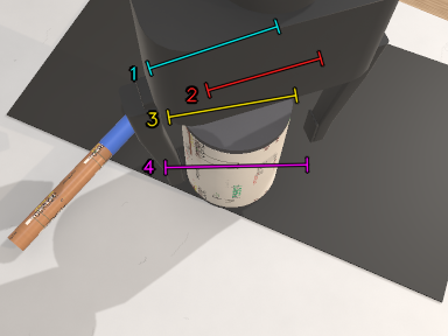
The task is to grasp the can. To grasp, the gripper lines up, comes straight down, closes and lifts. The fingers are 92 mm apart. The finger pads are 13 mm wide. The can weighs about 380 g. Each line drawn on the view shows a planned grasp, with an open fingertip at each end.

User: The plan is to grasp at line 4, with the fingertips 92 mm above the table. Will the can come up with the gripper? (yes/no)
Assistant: no
